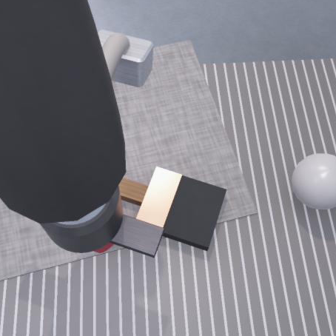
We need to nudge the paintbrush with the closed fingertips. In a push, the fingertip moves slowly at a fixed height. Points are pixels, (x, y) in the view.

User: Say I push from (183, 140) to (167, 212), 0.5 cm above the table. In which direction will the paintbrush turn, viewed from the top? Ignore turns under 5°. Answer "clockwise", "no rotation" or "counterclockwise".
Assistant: clockwise
